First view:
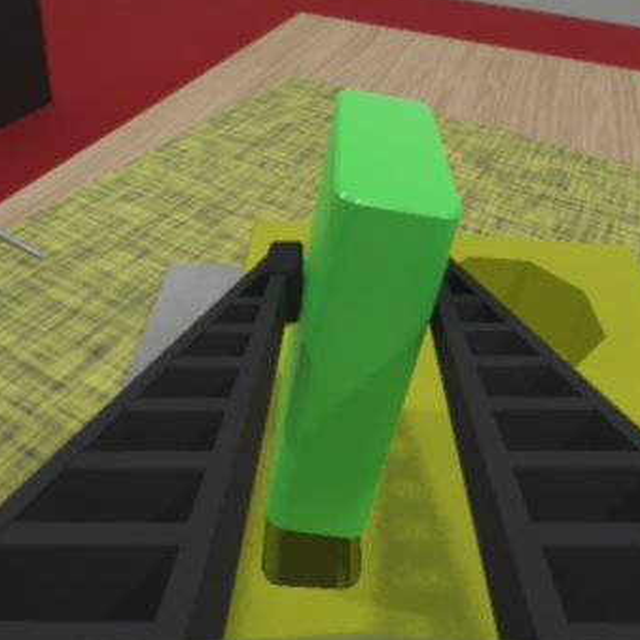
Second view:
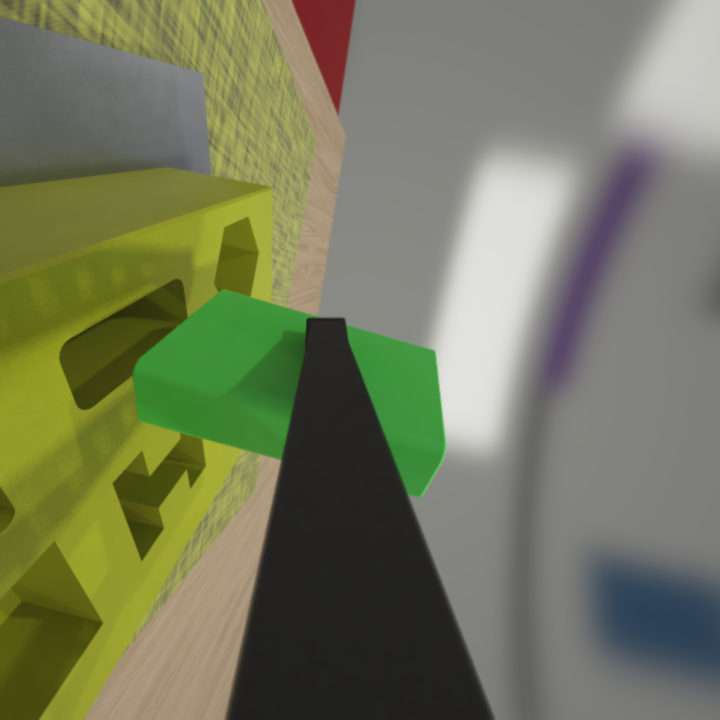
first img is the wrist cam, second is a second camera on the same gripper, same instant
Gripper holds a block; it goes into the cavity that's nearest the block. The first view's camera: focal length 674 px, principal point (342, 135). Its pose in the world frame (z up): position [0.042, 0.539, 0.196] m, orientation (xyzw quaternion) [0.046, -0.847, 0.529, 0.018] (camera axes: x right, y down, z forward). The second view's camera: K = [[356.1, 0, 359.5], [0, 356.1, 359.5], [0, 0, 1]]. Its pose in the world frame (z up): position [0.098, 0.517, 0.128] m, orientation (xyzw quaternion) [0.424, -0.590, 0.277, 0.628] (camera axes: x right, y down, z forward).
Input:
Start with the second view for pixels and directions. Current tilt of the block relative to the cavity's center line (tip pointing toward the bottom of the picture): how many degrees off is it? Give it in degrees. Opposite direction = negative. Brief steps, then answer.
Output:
Tip at (187, 346)
50 mm back along its center line: (359, 395)
If it were straight, that would be at (362, 384)
The difference has a component of 11.5 px toward the bottom of the picture
At about 3.61 px/mm, that's 11.5 / 3.61 = 3.2 mm
Its tail end leans asin(3.2 / 50) = 4° that way, so its tip points toward the top of the picture
=> -4
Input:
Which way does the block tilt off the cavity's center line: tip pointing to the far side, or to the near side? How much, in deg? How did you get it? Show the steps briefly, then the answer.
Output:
If it were straight, the block would be seen about 61° from end-on
It's seen about 67° from end-on
Its tail end leans 67 - 61 = 6° to the far side, so its tip points to the near side
=> 6° to the near side
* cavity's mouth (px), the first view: (315, 479)
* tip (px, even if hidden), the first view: (320, 434)
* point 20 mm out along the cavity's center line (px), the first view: (321, 415)
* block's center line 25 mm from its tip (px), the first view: (342, 344)
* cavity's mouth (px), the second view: (138, 335)
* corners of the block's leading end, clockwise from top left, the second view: (131, 365), (224, 287), (222, 335), (138, 424)
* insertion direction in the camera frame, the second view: [-0.98, -0.21, 0.06]
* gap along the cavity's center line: 14.5 mm
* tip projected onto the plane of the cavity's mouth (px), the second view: (138, 335)
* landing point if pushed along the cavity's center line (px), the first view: (315, 479)
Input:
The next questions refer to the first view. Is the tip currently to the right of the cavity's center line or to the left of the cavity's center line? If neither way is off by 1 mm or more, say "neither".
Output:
neither
